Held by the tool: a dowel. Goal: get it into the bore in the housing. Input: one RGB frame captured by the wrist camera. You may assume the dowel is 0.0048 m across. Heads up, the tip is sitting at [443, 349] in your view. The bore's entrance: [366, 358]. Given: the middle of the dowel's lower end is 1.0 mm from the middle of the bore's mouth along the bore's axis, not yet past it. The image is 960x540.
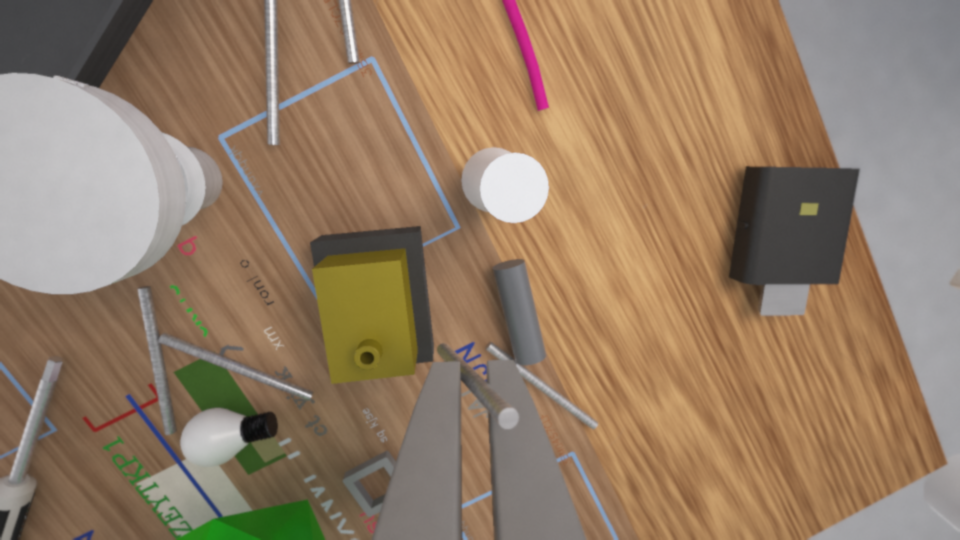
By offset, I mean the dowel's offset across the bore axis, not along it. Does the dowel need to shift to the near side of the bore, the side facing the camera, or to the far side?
far
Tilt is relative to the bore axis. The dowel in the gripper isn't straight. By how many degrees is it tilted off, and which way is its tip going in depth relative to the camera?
11.9°, tip away from the camera
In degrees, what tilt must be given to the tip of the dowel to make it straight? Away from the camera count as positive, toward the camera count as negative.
-11.9°
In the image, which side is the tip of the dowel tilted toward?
Left
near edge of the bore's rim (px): [368, 352]
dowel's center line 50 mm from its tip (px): [482, 390]
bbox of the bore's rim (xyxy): [359, 351, 374, 364]
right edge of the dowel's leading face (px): [449, 350]
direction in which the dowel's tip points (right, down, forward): [-0.28, -0.05, 0.96]
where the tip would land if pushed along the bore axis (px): [443, 348]
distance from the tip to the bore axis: 28 mm
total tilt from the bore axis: 15.1°
